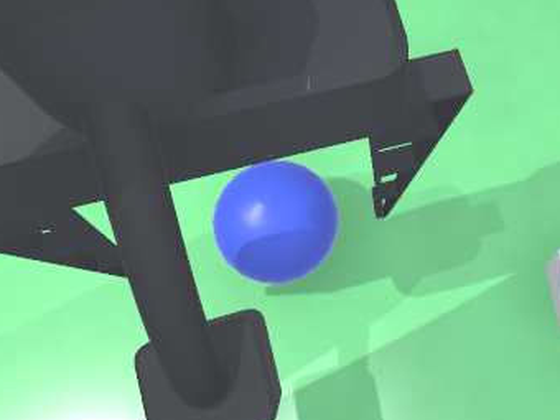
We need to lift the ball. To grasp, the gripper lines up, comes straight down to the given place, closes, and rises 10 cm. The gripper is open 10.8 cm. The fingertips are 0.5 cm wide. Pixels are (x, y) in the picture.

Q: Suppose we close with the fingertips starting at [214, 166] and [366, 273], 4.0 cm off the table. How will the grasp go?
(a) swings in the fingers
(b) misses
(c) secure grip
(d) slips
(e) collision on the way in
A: c
